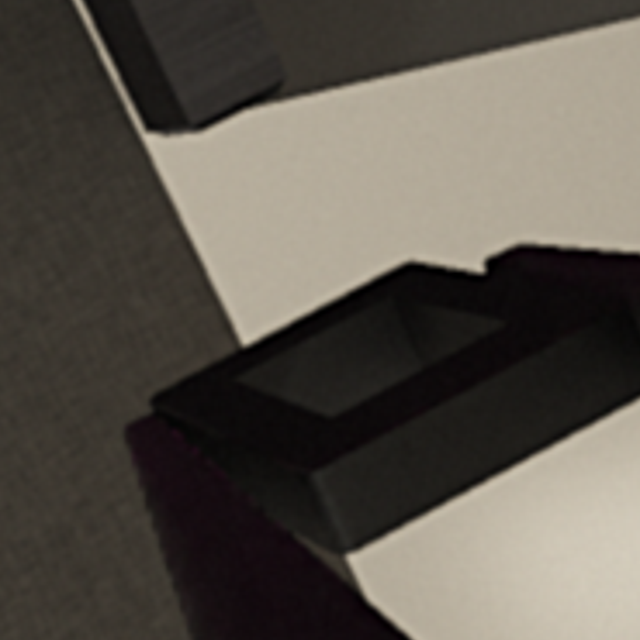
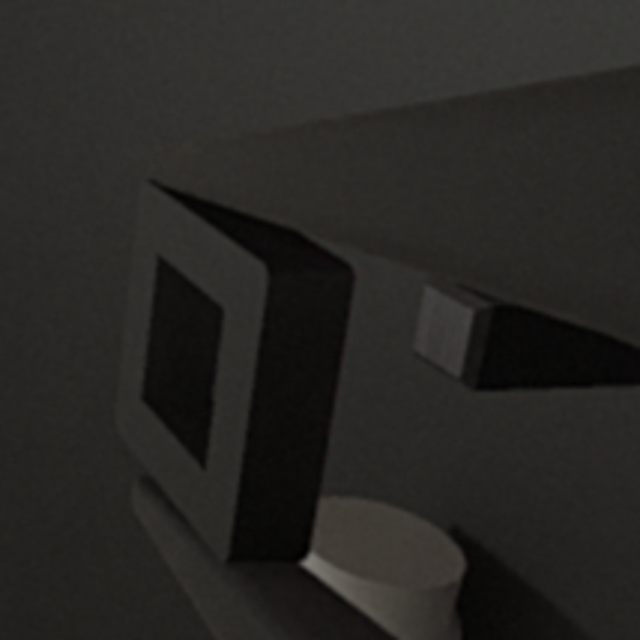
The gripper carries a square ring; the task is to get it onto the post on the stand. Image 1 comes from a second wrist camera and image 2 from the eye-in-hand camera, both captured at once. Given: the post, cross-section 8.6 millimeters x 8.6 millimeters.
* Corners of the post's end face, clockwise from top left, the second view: [425, 284], [473, 311], [459, 378], [412, 349]

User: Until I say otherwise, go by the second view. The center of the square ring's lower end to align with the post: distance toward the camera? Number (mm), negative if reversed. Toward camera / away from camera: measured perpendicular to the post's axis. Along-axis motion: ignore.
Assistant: -4.9

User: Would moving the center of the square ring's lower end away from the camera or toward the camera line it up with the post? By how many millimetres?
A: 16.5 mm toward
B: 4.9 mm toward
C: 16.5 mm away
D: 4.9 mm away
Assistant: D
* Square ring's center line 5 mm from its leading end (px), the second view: [201, 358]

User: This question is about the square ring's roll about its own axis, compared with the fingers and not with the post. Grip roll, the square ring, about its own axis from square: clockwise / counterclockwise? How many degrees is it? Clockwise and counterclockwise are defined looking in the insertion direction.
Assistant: Clockwise, 8°

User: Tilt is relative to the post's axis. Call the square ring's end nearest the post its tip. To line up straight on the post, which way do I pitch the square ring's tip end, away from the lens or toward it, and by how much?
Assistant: Away from the lens, 4°

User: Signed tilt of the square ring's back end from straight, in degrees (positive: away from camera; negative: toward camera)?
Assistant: +4°
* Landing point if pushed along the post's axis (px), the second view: [481, 350]
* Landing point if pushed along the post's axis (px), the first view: [247, 113]
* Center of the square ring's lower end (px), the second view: [258, 357]
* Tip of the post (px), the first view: [220, 116]
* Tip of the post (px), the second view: [442, 331]

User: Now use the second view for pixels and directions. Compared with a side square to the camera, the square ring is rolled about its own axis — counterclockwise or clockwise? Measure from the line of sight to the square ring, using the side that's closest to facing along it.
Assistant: Clockwise

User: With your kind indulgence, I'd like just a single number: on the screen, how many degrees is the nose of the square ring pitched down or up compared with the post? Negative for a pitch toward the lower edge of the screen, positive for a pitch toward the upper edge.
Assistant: -2°

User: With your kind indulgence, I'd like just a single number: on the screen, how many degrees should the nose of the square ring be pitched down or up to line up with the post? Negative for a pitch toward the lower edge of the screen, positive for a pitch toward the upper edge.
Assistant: +2°
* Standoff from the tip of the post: 20.5 mm
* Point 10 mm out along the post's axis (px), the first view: [274, 228]
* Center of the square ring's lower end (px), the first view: [362, 352]
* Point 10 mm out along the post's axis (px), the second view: [338, 334]

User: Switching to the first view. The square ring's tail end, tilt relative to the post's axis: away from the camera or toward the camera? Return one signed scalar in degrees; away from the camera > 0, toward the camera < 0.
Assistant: 4

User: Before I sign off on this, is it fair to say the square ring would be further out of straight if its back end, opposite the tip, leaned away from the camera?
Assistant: Yes
